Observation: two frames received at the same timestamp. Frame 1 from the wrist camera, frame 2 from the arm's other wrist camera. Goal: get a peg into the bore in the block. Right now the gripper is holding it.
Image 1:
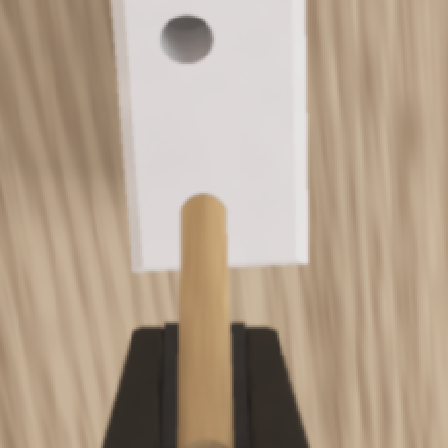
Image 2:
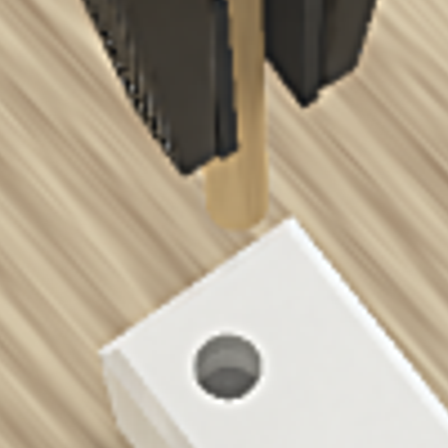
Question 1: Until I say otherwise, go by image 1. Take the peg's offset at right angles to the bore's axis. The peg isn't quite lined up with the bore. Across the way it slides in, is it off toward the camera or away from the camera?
away
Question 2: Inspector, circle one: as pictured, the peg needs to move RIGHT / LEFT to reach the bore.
Left
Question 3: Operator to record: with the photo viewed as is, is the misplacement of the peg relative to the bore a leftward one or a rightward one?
Rightward
